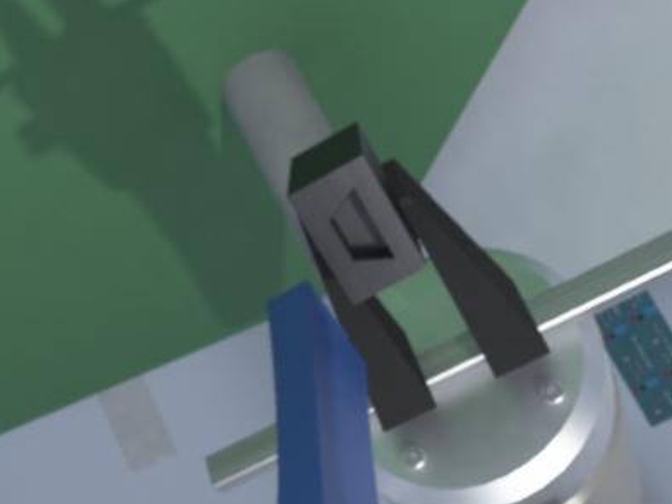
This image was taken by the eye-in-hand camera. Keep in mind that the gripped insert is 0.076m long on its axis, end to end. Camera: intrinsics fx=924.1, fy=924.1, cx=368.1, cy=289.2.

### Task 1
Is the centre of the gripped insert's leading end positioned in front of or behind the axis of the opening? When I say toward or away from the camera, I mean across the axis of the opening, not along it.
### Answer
behind
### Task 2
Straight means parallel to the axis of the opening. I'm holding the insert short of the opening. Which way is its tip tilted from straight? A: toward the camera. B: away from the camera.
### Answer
A
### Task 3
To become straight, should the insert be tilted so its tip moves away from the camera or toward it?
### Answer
It should be tilted so its tip moves away from the camera.
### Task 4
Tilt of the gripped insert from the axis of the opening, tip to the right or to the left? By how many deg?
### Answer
left, 2°
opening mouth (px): (358, 232)
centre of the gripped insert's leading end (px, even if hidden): (315, 314)
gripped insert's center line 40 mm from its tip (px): (330, 489)
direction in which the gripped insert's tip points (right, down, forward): [-0.09, -0.48, 0.87]
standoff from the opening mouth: 9.1 mm
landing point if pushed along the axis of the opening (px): (316, 291)
